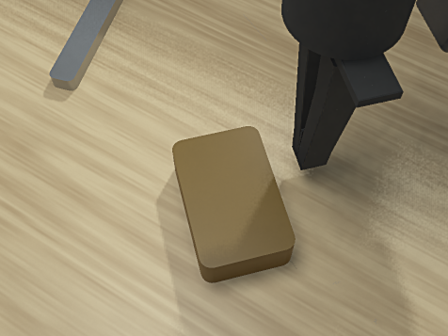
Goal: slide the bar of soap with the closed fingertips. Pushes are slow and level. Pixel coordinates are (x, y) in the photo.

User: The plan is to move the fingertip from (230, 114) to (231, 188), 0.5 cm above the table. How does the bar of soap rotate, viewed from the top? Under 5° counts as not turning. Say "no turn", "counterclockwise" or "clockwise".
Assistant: no turn
